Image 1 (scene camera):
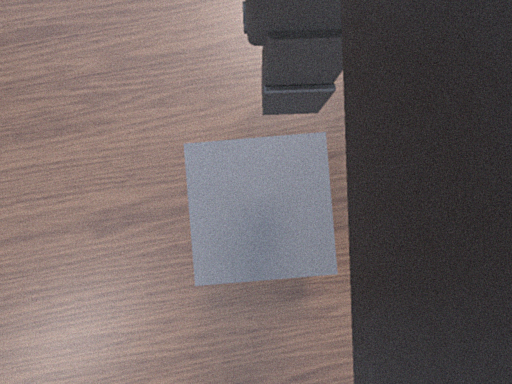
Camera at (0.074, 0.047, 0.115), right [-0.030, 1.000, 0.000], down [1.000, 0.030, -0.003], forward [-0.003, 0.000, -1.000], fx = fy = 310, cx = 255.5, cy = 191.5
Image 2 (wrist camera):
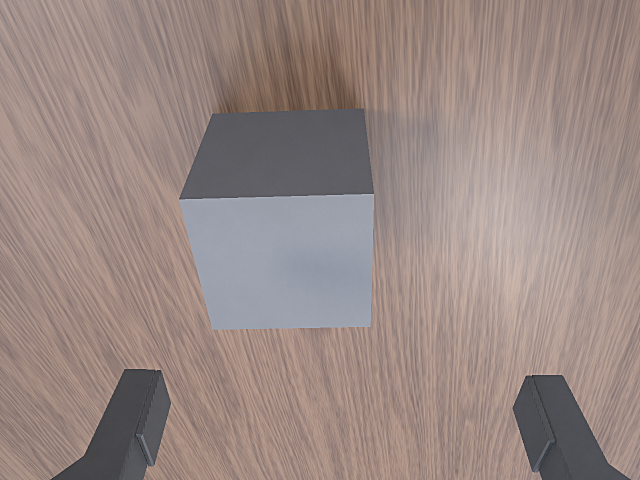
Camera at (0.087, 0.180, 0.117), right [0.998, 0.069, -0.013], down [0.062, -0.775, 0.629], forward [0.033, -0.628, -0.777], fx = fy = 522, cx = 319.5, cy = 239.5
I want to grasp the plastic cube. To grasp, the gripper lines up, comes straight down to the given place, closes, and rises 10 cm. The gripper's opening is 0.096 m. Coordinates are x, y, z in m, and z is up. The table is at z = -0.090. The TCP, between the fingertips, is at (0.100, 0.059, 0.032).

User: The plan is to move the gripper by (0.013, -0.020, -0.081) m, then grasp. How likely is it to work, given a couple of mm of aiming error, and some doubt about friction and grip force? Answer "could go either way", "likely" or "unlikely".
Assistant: unlikely

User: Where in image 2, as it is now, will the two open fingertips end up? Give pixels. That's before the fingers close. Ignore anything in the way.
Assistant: (249, 252) and (478, 255)
